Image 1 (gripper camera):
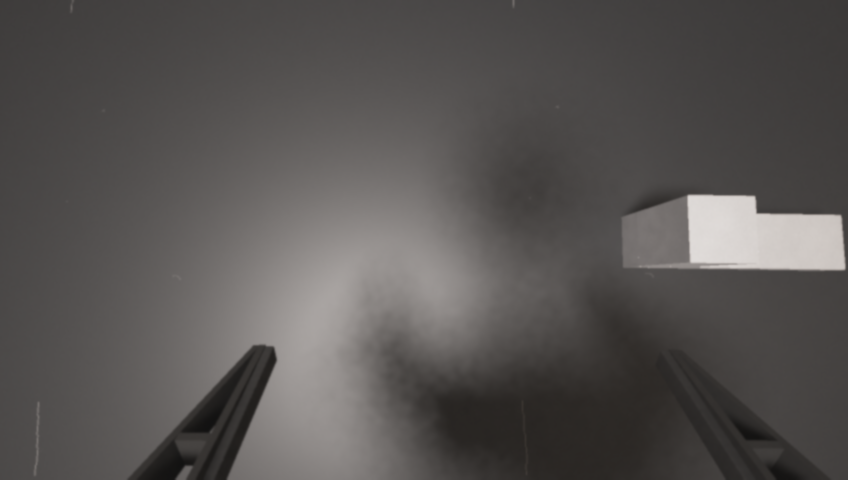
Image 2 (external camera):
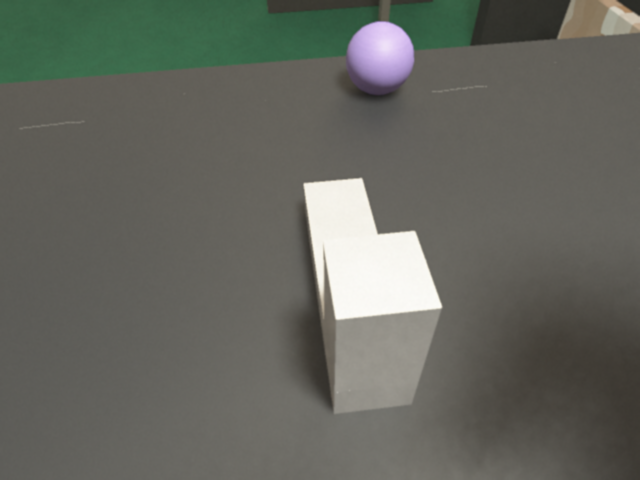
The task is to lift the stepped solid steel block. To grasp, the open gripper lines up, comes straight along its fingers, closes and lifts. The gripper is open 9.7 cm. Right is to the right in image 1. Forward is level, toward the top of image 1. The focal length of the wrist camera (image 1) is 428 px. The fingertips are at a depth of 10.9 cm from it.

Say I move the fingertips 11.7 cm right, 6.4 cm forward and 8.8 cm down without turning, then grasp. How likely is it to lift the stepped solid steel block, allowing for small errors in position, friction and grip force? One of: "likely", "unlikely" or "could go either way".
likely
